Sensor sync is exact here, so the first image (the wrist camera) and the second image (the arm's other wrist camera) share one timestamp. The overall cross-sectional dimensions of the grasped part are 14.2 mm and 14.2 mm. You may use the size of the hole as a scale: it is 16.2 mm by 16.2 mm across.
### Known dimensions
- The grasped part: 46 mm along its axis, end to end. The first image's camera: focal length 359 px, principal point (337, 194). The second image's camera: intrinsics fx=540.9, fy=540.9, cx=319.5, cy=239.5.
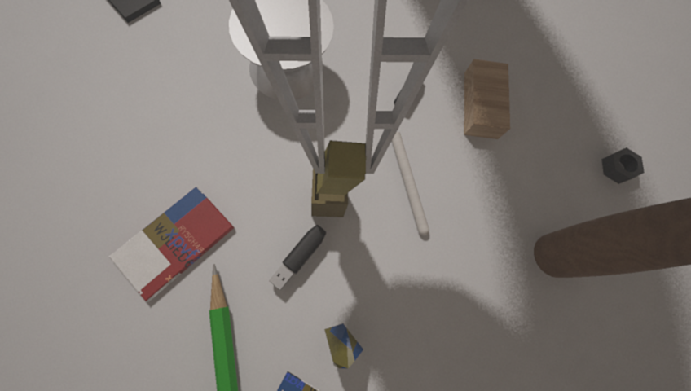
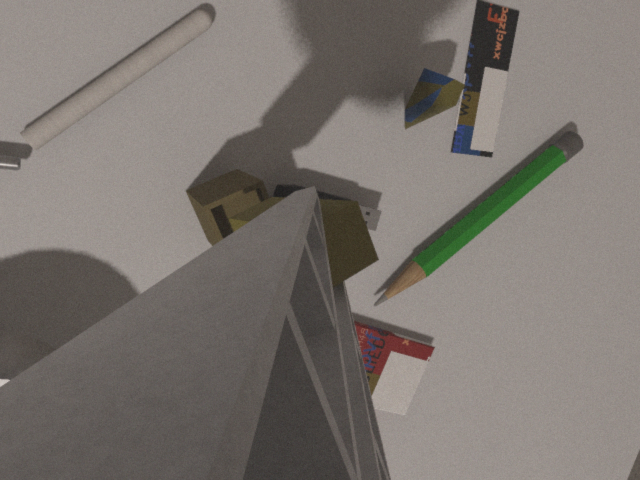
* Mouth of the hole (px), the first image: (330, 186)
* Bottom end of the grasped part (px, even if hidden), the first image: (331, 180)
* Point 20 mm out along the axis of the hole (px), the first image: (332, 173)
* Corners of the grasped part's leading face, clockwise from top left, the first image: (319, 167), (344, 168), (343, 193), (318, 192)
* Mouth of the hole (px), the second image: (245, 222)
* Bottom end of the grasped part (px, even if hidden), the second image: (259, 229)
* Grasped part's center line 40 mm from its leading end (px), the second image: (329, 243)
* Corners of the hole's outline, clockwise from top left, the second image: (210, 209), (259, 187), (278, 234), (231, 257)
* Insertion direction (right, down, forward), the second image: [-0.39, -0.23, 0.89]
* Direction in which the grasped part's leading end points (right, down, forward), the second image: [-0.48, -0.09, 0.87]
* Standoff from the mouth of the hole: 12.0 mm
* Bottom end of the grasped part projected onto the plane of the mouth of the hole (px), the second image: (247, 221)
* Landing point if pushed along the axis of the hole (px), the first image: (330, 187)
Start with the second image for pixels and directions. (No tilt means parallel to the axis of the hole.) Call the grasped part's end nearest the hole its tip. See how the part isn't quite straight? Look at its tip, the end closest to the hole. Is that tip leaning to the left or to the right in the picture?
Left
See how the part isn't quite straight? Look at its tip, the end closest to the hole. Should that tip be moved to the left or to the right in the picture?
Right
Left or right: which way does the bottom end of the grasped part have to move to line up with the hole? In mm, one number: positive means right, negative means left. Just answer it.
-0.7
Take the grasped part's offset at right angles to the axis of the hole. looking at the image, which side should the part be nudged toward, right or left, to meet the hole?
left
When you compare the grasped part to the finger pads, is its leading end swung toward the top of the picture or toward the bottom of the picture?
Down
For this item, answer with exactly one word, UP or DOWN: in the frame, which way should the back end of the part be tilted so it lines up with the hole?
DOWN
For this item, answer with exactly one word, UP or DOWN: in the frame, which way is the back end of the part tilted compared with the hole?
UP
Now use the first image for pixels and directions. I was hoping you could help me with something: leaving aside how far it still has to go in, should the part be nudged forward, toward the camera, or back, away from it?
back
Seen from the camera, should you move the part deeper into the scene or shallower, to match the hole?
Deeper
